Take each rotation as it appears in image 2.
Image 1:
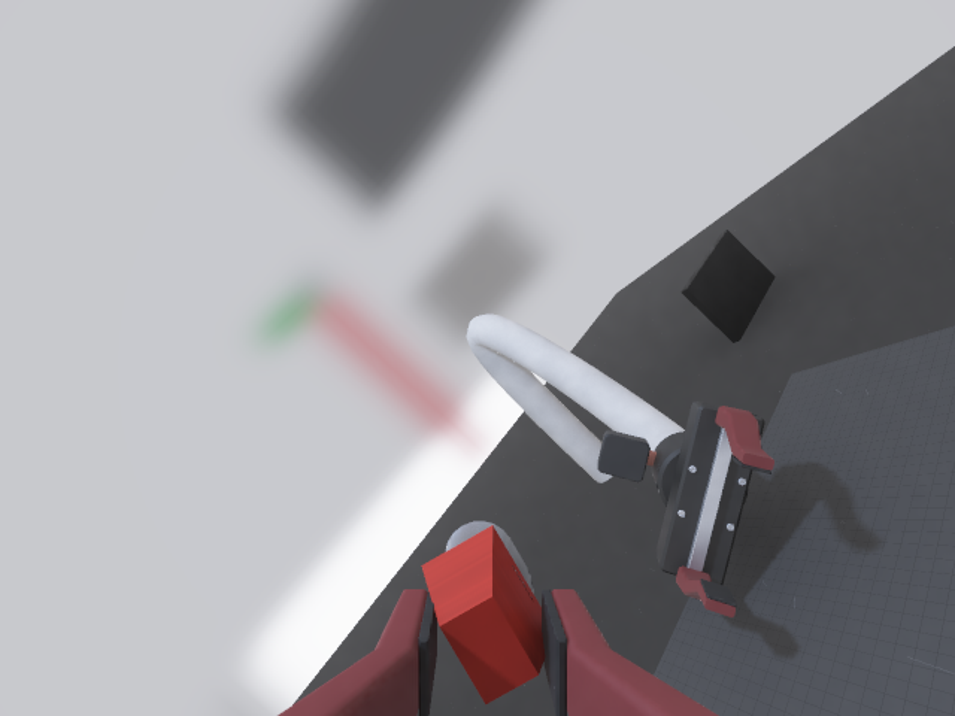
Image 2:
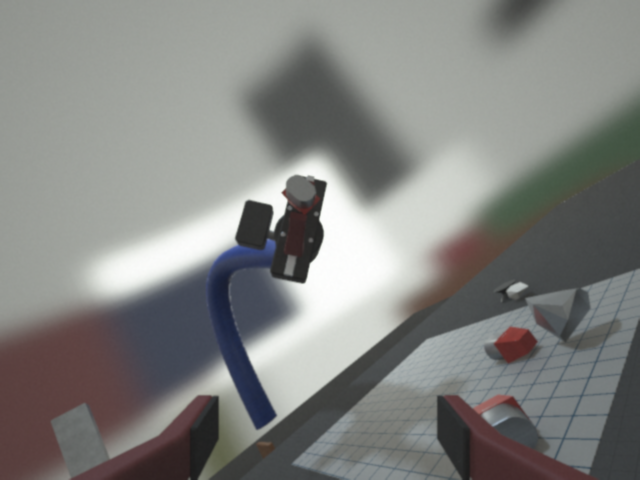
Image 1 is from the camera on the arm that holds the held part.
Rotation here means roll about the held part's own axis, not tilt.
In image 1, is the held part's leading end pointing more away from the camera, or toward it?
away
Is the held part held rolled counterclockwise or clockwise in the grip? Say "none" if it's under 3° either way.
clockwise
